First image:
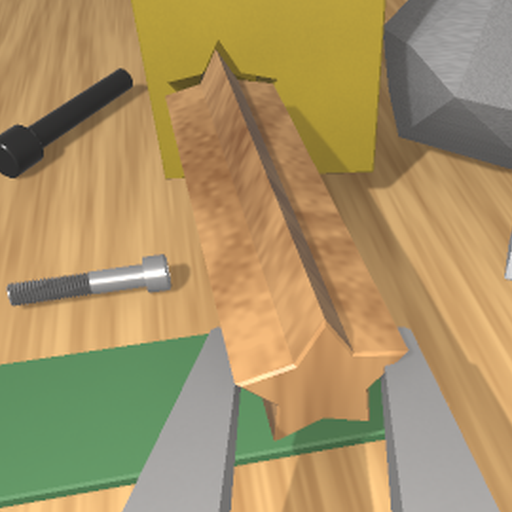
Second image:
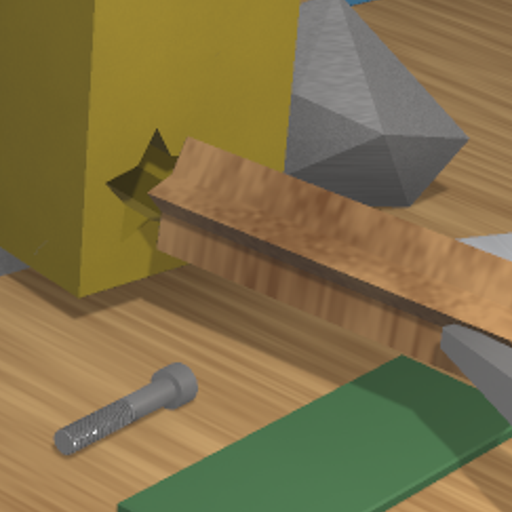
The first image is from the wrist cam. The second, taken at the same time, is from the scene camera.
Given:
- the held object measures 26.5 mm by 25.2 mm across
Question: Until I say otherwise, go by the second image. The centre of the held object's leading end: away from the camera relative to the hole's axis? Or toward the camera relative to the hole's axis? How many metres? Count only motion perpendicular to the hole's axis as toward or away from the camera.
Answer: 0.0017 m toward

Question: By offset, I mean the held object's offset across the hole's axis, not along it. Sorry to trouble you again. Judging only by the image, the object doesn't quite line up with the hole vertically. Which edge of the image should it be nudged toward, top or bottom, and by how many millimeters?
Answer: Bottom, 2.3 mm

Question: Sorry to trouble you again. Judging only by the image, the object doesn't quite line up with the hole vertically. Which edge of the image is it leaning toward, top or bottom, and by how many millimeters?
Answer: Top, 2.3 mm

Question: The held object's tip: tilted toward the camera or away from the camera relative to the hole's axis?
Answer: Toward

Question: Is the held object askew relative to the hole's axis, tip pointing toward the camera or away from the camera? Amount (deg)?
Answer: 10 degrees toward

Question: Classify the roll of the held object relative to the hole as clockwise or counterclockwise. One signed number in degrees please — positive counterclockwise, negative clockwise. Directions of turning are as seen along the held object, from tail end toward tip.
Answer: 0

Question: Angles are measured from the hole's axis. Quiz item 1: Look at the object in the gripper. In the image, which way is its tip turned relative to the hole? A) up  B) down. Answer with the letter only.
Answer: B

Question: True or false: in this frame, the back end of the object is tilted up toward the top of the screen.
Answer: True

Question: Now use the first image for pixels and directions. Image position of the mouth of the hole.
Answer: (224, 98)

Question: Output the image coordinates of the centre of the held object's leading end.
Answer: (221, 106)

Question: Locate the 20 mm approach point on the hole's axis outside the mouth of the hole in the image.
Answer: (221, 136)

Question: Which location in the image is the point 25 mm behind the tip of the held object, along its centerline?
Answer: (239, 156)

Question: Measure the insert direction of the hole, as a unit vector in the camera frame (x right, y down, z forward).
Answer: [-0.05, -0.73, 0.68]

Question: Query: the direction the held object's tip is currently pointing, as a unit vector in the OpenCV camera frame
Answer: [-0.25, -0.71, 0.66]

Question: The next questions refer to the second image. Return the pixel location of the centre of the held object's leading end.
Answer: (181, 192)

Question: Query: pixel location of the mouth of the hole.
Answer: (152, 187)

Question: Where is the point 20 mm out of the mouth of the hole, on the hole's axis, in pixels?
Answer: (208, 220)

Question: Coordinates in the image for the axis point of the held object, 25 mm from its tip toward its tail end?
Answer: (269, 228)

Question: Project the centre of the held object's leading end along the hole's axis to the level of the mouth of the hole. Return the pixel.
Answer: (153, 176)

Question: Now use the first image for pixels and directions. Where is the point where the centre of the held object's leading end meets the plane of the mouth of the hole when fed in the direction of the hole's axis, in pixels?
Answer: (223, 87)

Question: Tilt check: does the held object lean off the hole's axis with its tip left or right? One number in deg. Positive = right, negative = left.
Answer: -12
